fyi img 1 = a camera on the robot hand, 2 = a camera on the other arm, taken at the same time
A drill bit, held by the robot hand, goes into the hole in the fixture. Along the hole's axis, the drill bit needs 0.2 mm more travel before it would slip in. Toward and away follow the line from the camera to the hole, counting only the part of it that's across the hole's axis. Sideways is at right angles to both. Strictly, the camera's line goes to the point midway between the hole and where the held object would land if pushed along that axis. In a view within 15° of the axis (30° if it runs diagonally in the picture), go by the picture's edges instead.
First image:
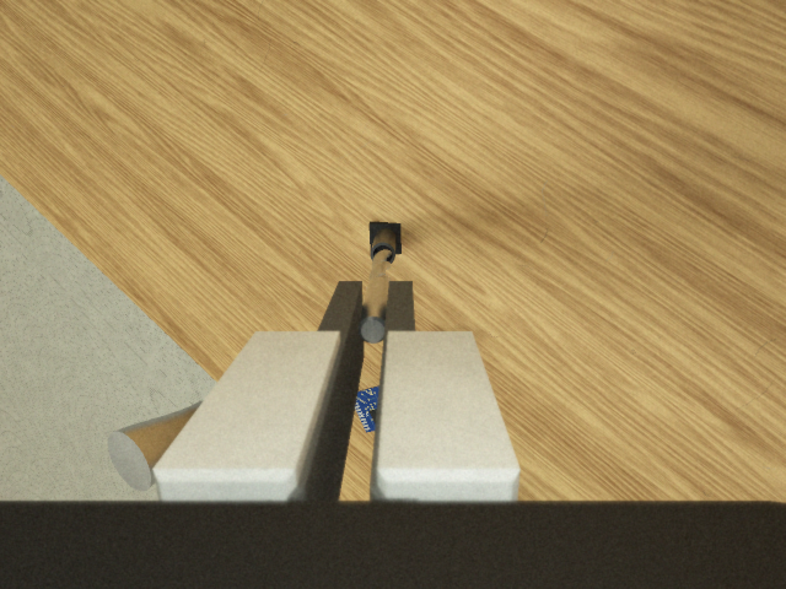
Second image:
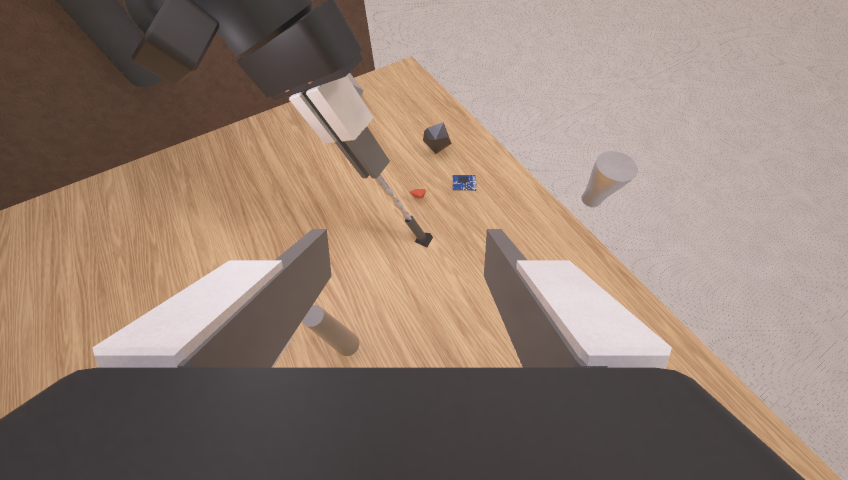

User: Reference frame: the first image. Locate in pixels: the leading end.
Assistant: (382, 254)
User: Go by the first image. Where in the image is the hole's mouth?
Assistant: (382, 254)
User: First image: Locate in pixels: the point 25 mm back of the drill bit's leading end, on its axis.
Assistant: (380, 270)
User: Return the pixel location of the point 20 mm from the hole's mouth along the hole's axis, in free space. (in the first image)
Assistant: (380, 266)
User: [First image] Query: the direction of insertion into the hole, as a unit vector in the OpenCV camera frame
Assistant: [0.00, -0.32, 0.95]
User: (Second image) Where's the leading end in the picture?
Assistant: (408, 219)
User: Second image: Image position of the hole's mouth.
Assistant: (408, 219)
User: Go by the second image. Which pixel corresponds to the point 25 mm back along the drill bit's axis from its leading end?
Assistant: (397, 203)
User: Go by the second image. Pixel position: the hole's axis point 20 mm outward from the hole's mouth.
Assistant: (399, 206)
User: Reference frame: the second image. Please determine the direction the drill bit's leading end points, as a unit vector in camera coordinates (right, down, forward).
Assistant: [0.45, 0.61, 0.65]
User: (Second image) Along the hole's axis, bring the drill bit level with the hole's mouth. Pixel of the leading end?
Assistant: (408, 219)
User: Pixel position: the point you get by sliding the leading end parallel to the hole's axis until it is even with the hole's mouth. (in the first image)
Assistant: (382, 254)
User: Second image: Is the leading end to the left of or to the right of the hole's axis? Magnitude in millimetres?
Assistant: 0.1 mm left
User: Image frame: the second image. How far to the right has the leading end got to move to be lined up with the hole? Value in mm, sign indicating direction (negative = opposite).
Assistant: 0.1
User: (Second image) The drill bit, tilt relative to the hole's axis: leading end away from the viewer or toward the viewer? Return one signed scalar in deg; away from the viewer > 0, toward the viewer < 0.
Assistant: 0
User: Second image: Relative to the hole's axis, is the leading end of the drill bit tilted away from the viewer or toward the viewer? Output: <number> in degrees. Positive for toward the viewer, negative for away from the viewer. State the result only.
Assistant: 0
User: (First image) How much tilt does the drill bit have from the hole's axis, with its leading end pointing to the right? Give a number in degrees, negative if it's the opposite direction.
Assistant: 0
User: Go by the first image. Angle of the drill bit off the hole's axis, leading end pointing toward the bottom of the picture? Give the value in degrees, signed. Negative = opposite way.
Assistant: 0
